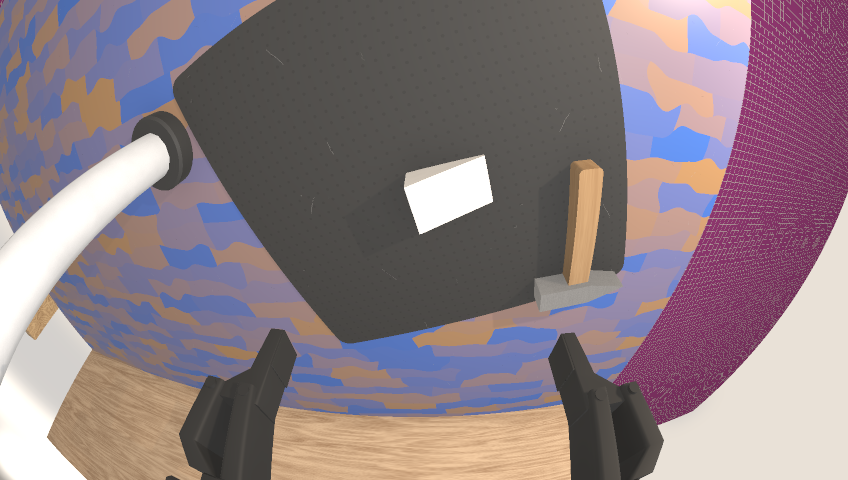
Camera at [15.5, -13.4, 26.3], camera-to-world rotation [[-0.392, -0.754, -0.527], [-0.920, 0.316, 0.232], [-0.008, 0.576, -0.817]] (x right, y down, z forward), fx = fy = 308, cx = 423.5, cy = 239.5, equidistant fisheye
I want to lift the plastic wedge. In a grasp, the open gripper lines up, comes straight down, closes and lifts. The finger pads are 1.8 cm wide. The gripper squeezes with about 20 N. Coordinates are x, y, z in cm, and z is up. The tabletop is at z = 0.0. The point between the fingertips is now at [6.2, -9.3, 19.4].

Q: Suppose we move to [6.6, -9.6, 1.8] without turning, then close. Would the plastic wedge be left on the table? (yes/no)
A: yes

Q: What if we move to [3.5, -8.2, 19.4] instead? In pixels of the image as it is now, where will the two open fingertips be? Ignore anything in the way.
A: [309, 377] and [535, 380]

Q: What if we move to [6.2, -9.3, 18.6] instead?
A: [296, 328] and [548, 331]

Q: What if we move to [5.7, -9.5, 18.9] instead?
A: [304, 340] and [556, 342]

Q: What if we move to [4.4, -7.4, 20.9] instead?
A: [276, 396] and [521, 406]

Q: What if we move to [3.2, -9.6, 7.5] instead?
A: [369, 234] and [514, 236]

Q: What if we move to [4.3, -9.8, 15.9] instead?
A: [339, 307] and [546, 308]

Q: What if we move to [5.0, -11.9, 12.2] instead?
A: [377, 244] and [560, 246]

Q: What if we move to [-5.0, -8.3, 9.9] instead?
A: [400, 329] and [525, 327]
